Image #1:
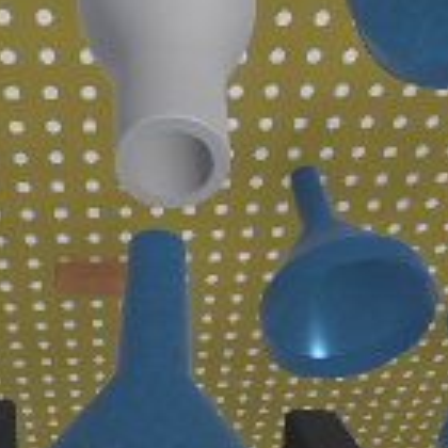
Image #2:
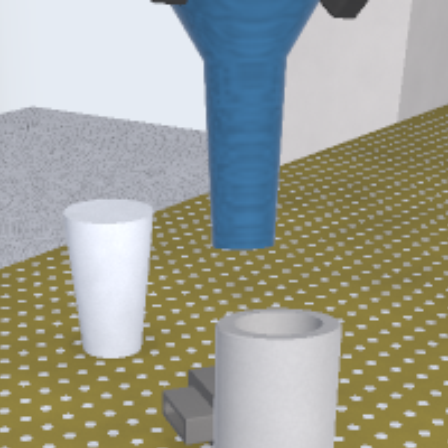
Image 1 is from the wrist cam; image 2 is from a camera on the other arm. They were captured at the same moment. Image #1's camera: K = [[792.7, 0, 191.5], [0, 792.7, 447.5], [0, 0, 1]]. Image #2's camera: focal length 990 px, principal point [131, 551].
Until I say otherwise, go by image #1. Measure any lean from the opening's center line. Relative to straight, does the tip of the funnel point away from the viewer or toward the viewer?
toward
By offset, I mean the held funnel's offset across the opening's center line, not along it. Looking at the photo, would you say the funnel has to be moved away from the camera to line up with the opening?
No
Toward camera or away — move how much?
9.4 mm toward the camera.
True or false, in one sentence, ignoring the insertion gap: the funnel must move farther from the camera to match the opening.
False, it must not move farther from the camera.
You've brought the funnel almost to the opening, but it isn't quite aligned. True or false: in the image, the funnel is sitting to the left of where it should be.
True
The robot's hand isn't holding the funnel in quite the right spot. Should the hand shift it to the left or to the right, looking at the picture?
It should shift it to the right.
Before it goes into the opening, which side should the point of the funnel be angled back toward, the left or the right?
It should be angled back toward the left.
